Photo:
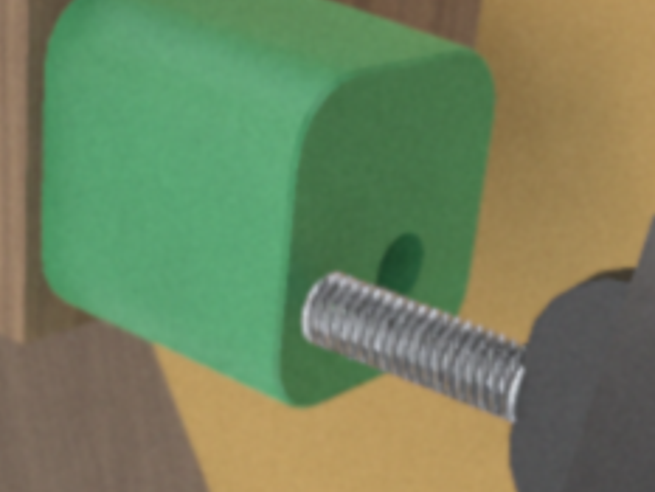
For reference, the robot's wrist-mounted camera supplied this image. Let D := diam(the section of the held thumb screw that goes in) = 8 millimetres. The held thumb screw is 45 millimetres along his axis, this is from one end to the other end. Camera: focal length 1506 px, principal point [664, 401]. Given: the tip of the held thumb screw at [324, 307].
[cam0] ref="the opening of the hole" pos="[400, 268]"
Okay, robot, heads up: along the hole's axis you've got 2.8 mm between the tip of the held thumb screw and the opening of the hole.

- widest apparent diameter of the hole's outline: 77 px
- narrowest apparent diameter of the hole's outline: 41 px
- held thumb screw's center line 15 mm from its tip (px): [449, 355]
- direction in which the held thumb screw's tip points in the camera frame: [-0.89, -0.34, 0.29]
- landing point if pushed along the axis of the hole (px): [303, 297]
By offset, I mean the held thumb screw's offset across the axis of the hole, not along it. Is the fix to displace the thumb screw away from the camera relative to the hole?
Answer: Yes
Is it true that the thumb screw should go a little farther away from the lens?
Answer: Yes
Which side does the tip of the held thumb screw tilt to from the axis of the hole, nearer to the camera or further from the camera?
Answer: nearer
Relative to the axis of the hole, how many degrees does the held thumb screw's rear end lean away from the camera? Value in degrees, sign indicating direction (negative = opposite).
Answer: 4
